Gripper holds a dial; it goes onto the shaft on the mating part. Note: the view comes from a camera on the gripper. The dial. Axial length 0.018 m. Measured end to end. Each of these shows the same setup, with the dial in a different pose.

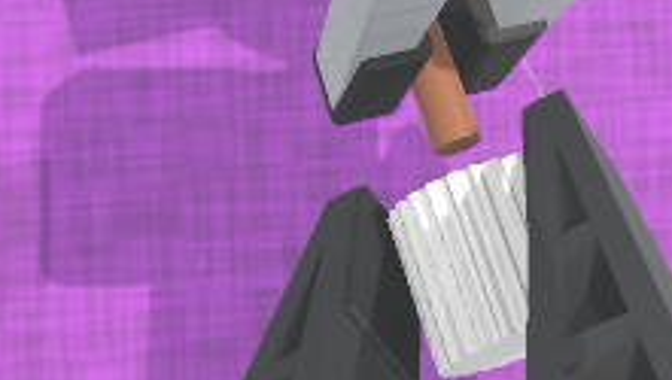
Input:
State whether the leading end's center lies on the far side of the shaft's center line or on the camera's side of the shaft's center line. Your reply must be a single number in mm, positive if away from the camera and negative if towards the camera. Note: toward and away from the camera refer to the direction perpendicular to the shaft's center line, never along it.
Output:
0

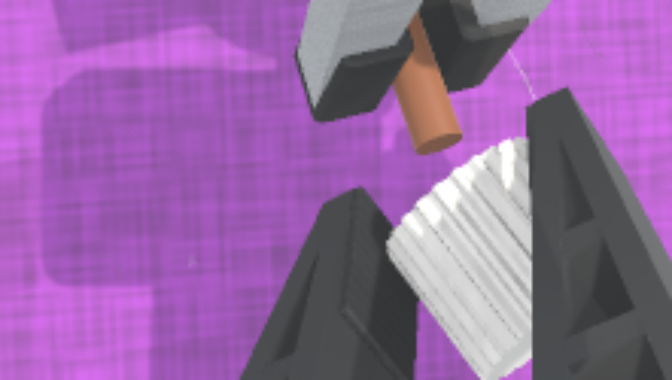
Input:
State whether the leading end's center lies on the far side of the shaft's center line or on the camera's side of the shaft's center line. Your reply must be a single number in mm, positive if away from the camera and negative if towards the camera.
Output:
2

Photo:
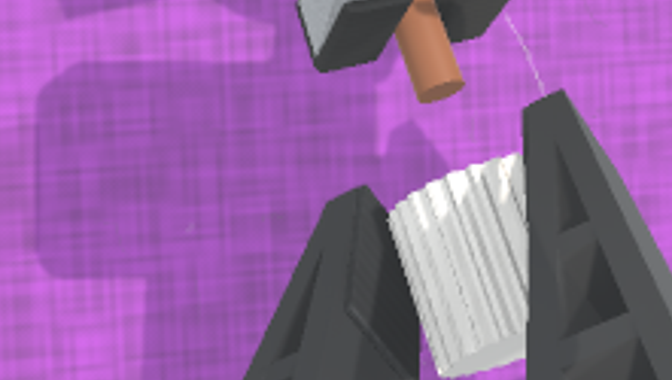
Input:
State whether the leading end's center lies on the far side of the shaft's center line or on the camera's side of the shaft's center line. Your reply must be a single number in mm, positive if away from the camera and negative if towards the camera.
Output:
3

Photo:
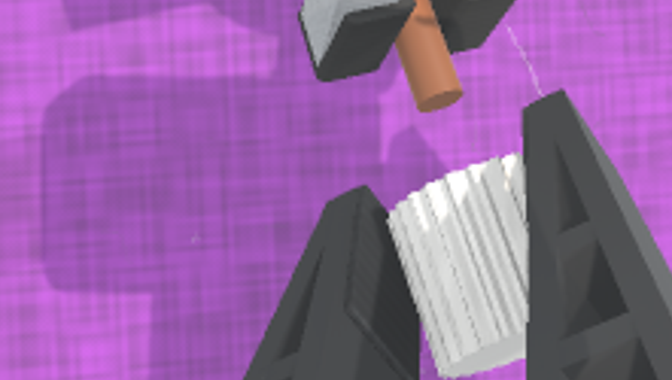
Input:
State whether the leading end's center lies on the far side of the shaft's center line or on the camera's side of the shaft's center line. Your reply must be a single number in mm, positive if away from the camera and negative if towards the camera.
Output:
0

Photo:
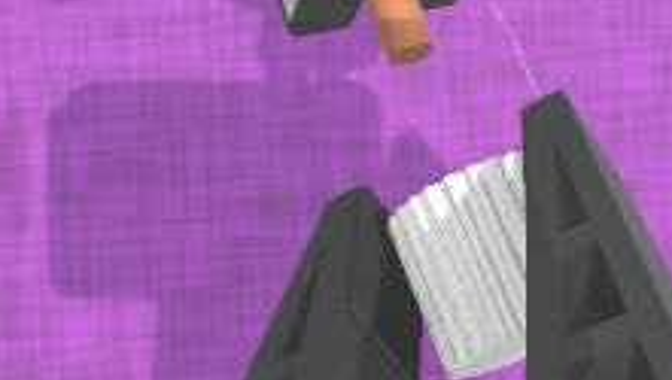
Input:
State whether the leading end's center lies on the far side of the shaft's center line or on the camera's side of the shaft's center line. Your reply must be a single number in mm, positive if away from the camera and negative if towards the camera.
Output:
3

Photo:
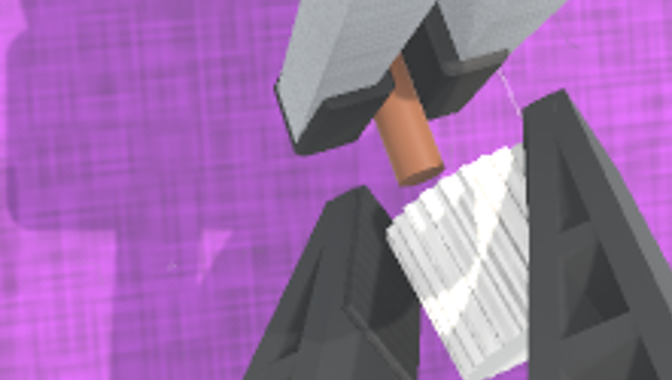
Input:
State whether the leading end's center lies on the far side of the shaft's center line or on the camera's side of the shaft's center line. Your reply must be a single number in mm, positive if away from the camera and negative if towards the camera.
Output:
-1

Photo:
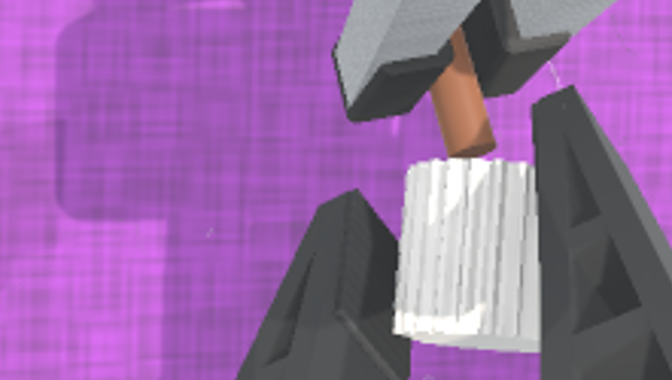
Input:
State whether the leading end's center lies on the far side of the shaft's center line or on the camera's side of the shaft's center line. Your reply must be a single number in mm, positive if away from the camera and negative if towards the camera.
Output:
0
